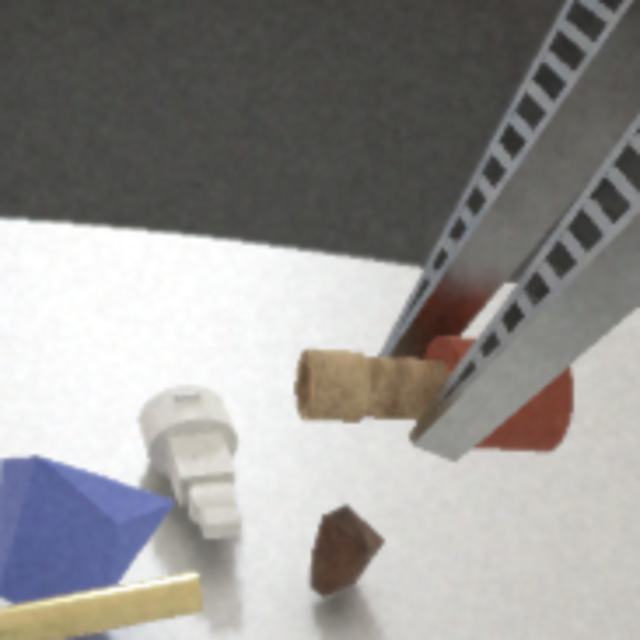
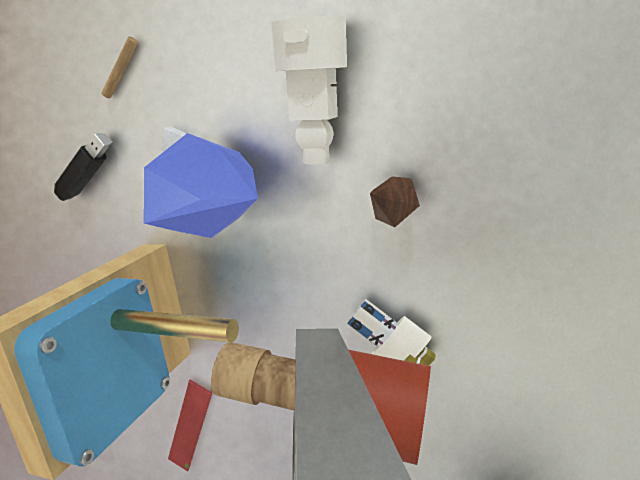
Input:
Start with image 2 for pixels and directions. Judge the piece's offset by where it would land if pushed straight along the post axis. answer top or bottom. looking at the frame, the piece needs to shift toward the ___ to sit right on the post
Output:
top

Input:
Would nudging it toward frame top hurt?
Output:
No

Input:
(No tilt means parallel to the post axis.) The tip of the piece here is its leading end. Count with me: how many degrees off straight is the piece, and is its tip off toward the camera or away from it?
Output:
9 degrees, toward the camera.

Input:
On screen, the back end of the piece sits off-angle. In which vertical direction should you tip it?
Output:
Up

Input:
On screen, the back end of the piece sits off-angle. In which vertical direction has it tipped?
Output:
Down

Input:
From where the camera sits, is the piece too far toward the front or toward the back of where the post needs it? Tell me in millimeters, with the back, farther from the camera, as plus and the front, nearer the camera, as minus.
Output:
-45.9 mm
